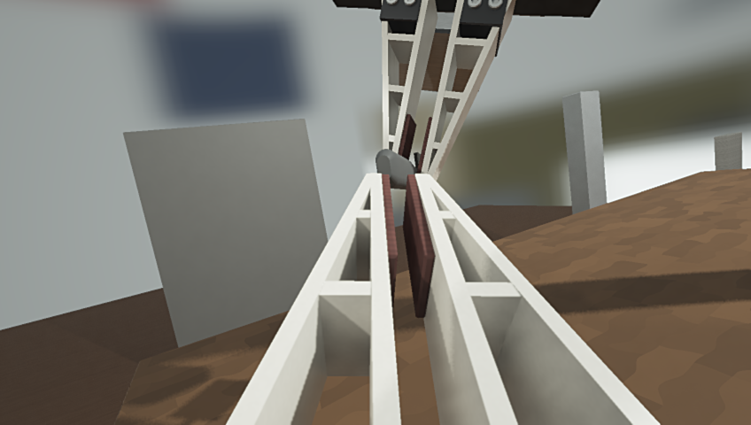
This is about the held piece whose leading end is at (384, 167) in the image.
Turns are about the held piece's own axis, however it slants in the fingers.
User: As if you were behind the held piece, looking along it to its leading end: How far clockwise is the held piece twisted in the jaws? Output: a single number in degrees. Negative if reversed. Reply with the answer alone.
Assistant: 20
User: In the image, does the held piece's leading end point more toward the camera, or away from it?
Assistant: Toward
